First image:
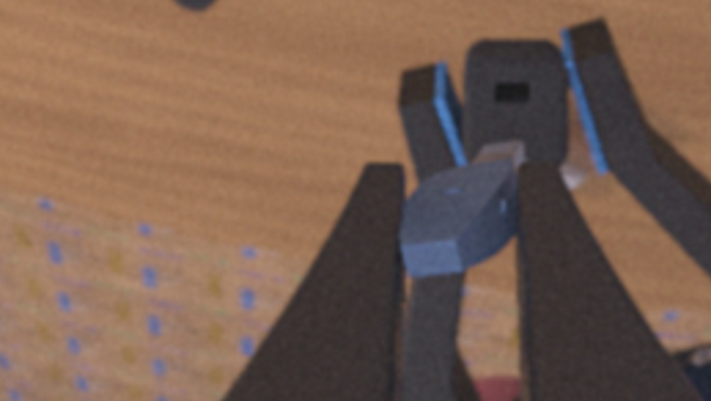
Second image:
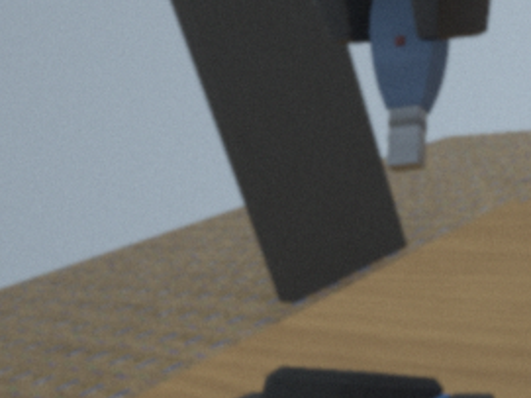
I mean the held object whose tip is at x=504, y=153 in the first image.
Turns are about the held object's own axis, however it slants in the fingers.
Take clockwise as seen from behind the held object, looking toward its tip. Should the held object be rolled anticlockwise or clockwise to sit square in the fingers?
clockwise
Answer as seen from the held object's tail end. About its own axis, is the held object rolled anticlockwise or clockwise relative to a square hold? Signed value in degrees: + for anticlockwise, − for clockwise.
+12
